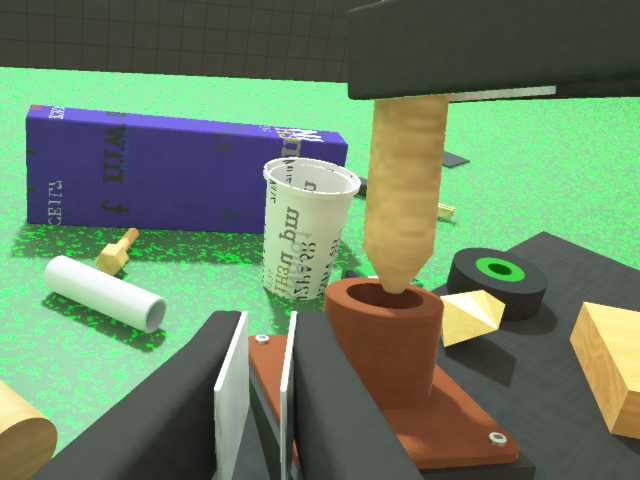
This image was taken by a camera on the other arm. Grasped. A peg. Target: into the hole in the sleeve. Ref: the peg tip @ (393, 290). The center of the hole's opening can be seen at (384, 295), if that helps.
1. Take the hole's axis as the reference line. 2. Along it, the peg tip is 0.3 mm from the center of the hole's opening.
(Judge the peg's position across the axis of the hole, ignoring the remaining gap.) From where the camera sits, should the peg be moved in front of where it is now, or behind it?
in front
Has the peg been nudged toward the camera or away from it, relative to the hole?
Away from it
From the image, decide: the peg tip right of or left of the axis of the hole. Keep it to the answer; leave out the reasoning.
Right
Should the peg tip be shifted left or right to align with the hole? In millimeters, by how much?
Left, 2.3 mm
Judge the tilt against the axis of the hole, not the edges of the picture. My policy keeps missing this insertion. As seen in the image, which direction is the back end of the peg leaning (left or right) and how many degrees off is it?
Left, 3 degrees
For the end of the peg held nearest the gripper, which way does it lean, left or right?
left
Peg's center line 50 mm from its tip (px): (410, 111)
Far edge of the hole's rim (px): (386, 284)
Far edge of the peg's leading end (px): (394, 288)
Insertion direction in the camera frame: [-0.11, 0.97, 0.24]
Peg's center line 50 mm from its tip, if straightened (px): (418, 112)
